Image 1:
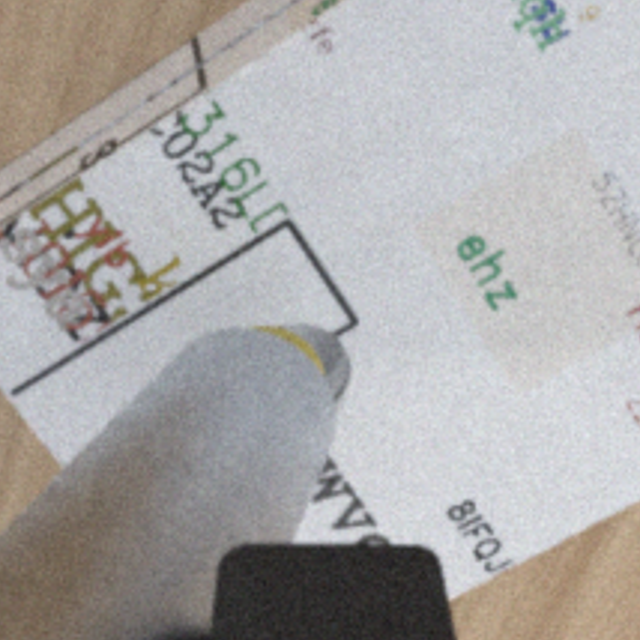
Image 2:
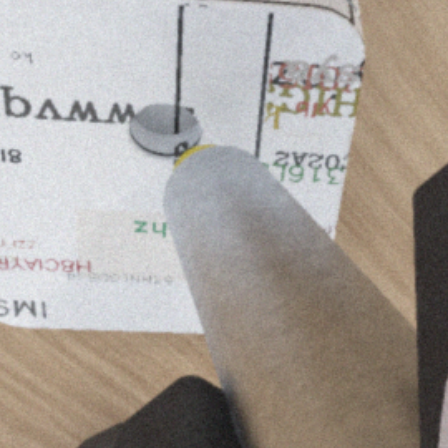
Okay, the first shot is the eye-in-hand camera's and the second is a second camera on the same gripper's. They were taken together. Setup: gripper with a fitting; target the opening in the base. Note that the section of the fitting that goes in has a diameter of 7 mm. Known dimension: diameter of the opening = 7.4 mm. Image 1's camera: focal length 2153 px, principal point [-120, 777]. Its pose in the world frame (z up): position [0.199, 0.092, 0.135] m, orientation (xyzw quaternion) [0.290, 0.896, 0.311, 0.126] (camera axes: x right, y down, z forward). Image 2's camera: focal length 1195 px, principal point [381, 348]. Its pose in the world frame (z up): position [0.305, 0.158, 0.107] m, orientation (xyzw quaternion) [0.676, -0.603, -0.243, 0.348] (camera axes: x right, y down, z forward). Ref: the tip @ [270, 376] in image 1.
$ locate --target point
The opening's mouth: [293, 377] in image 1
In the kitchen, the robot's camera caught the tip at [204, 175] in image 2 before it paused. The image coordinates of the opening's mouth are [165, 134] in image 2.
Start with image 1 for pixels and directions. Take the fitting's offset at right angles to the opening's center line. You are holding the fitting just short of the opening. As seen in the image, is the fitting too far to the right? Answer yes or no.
No

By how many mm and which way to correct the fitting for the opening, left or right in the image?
1.3 mm right

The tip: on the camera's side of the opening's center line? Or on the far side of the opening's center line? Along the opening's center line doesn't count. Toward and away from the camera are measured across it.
Camera's side

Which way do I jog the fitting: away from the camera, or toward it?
away

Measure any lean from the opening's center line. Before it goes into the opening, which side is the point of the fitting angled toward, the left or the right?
It's angled toward the right.

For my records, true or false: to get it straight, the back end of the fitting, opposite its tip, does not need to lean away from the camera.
False

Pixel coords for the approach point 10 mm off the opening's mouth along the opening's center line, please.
[309, 457]

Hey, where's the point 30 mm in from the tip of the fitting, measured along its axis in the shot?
[107, 623]

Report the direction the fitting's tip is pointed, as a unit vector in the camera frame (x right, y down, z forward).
[0.41, -0.56, 0.72]

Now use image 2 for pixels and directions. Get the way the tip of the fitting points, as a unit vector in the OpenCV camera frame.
[-0.36, -0.53, 0.76]

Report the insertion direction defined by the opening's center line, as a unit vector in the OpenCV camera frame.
[-0.09, -0.76, 0.64]

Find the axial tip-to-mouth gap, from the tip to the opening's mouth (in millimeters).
5.9 mm

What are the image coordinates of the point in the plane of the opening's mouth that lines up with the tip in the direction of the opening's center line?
[205, 137]

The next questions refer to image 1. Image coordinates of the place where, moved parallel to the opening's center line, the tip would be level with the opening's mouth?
[262, 331]
